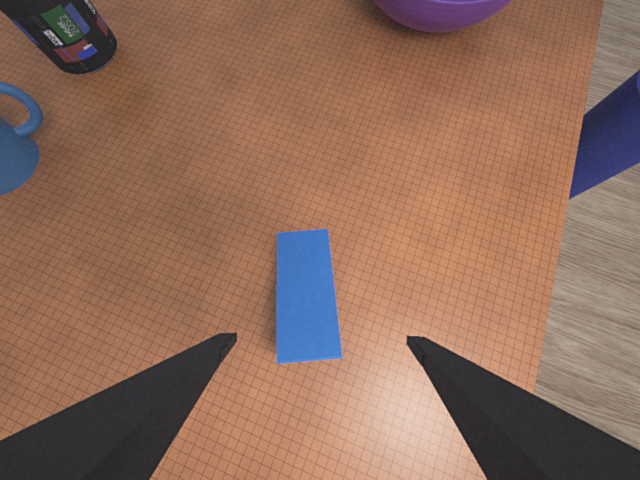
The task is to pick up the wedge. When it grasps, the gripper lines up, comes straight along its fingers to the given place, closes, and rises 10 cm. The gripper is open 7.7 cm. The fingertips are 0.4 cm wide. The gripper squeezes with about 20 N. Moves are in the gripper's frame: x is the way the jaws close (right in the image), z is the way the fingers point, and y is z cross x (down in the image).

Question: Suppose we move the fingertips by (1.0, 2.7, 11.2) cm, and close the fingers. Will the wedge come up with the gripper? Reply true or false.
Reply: false

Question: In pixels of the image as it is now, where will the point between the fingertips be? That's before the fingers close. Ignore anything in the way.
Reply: (333, 318)

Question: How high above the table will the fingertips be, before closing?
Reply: 2.0 cm
